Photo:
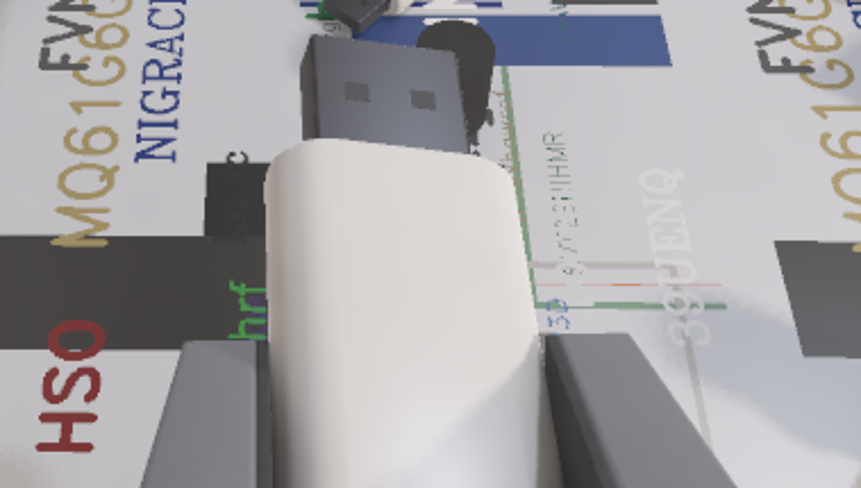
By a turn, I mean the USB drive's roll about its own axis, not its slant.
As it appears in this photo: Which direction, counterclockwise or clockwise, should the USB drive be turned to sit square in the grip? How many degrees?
counterclockwise, 12°
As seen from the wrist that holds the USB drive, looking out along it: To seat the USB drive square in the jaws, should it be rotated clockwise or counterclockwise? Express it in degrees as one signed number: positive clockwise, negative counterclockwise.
-12
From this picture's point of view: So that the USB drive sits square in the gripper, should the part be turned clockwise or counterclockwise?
counterclockwise
